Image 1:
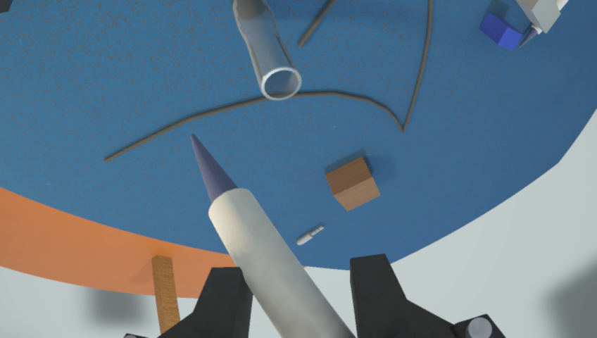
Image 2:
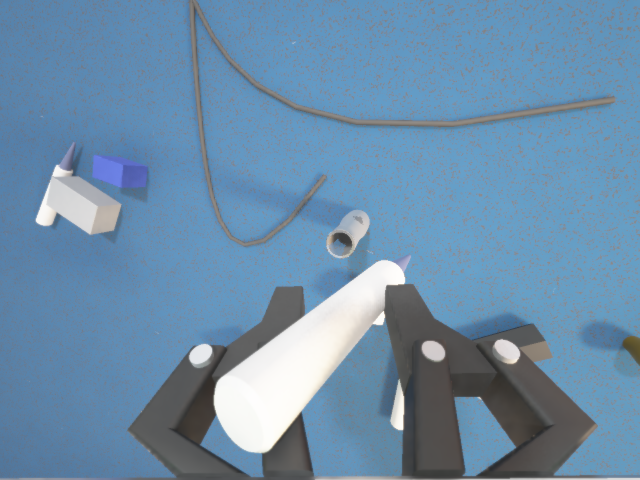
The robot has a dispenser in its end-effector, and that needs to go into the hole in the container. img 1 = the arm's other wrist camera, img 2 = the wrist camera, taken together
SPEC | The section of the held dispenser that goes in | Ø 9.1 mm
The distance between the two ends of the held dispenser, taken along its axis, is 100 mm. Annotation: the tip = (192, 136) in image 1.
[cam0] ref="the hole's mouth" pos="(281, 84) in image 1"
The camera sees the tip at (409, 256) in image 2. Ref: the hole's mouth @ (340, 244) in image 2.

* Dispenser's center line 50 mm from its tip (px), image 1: (268, 266)
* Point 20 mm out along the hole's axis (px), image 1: (297, 123)
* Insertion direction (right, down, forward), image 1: [-0.28, -0.80, 0.53]
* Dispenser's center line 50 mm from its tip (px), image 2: (365, 297)
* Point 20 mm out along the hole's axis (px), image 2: (332, 254)
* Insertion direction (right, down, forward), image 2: [0.24, -0.21, 0.95]
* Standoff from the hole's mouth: 12.4 mm
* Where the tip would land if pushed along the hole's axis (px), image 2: (407, 249)
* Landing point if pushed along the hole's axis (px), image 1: (191, 110)
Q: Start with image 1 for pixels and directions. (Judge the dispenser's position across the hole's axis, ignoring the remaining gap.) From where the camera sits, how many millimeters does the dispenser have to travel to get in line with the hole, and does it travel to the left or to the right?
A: 33.4 mm, to the right
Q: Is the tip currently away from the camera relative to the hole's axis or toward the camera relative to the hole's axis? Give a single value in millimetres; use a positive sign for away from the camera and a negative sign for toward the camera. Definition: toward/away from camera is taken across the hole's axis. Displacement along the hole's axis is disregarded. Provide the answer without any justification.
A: 3.3
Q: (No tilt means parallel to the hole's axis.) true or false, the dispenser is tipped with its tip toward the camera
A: false
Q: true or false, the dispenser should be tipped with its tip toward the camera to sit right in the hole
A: true
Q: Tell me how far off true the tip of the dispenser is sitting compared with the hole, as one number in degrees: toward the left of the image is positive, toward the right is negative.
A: 18°
